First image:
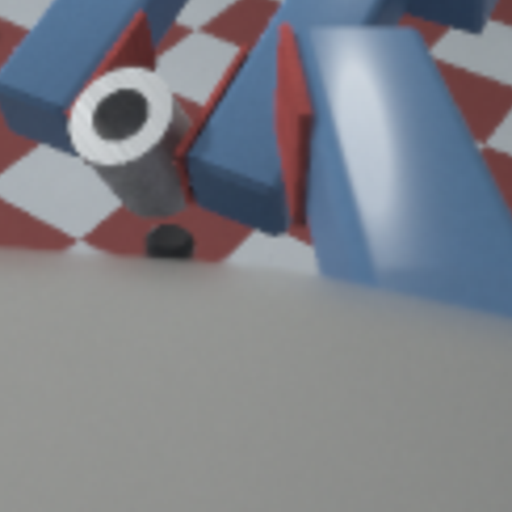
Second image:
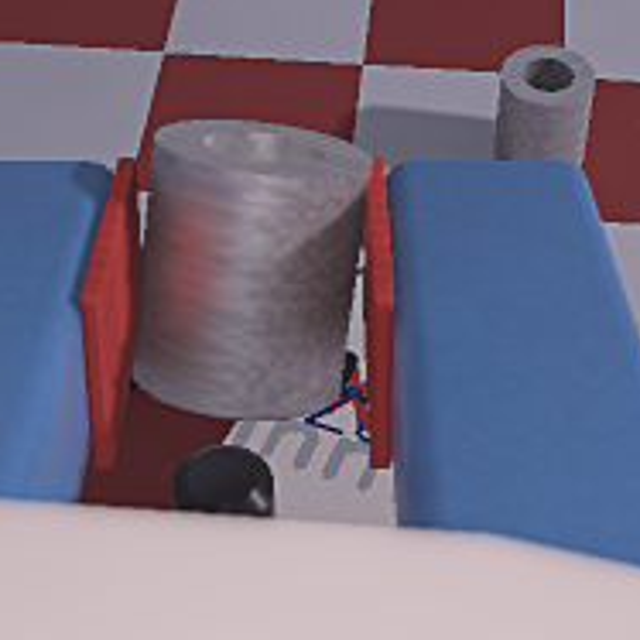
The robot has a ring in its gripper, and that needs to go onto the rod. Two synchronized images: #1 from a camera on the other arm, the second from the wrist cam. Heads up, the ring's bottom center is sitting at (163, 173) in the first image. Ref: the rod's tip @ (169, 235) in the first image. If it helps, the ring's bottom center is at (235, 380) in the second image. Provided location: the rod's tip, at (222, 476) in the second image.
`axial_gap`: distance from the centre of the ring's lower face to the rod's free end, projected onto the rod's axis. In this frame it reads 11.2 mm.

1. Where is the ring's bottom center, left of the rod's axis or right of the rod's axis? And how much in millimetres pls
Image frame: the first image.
left, 1.2 mm

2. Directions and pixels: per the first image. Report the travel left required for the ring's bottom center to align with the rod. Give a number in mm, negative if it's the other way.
-1.2

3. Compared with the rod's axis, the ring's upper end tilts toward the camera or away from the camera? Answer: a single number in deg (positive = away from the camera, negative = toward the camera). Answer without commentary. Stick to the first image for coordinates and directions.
-22

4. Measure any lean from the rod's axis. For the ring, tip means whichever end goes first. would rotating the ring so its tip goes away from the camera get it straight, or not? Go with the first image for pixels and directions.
no
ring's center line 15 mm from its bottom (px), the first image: (124, 120)
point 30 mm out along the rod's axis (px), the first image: (174, 66)
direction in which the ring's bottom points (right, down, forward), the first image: [0.33, 0.52, 0.79]
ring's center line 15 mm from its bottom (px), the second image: (261, 170)
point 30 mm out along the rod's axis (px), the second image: (200, 181)
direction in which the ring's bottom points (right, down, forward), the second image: [-0.13, 0.95, 0.29]
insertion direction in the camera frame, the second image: [0.00, 0.69, 0.72]
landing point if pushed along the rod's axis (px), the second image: (241, 477)
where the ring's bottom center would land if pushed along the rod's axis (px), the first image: (161, 231)

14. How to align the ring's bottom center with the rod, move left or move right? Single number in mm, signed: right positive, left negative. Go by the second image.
-1.4
